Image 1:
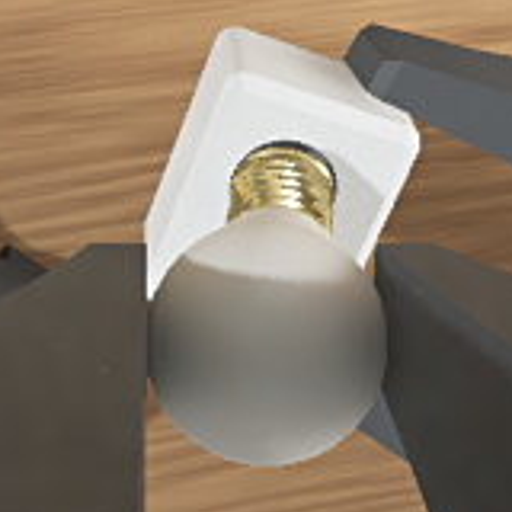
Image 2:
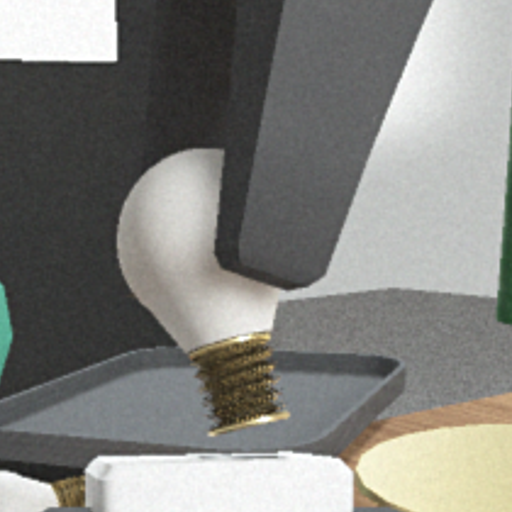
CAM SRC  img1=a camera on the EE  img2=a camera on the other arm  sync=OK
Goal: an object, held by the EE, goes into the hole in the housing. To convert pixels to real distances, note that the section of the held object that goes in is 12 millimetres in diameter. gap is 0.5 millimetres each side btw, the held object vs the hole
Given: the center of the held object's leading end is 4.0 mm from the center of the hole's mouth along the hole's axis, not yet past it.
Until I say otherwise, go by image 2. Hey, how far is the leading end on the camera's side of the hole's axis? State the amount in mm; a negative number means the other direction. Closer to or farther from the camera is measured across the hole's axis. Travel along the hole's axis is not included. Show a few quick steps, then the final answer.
Image 2: leading end at [249, 427], hole at [238, 456]
Image 1: leading end at [283, 188], hole at [283, 189]
Let g be the gap along the axis, d the offset away from image 2's camera, and s the offset to the right in image 2
s ≈ 1.4 mm
In image 2 it looks 4.1 mm out along the axis: 1.0 g + 0.05 d = 4.1
In image 1 it looks -0.2 mm out along the axis: 0.43 g - 0.66 d - 0.61 s = -0.2
Solving: g = 4.0 mm, d = 1.6 mm
So: -1.6
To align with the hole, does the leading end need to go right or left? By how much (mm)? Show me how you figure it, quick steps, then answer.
Leading end at [249, 427], hole at [238, 456]
Gap along the axis ≈ 4.0 mm
Pushed straight in, it lands at [249, 456]
Its miss has a component of 10.5 px right
Scale that way ≈ 7.28 px/mm
Offset = 10.5 / 7.28 = 1.4 mm
So: left, 1.4 mm
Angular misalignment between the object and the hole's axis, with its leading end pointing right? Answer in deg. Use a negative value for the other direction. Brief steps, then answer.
Leading end at [249, 427]
30 mm back along its center line: [197, 215]
If it were straight, that would be at [247, 205]
The difference has a component of 50.0 px left
At about 7.36 px/mm, that's 50.0 / 7.36 = 6.8 mm
Its tail end leans asin(6.8 / 30) = 13° that way, so its leading end points right
So: 13
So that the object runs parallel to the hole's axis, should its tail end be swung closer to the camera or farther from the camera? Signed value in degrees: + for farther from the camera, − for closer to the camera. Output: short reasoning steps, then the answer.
If it were straight, the object would be seen about 89° from end-on
It's seen about 91° from end-on
Its tail end leans 91 - 89 = 2° farther from the camera, so its leading end points closer to the camera
So: -2
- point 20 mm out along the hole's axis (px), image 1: [301, 271]
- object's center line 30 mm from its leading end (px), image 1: [262, 367]
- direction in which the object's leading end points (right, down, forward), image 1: [0.11, -0.58, 0.80]
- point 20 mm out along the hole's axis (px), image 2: [237, 309]
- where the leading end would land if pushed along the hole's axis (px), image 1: [279, 174]
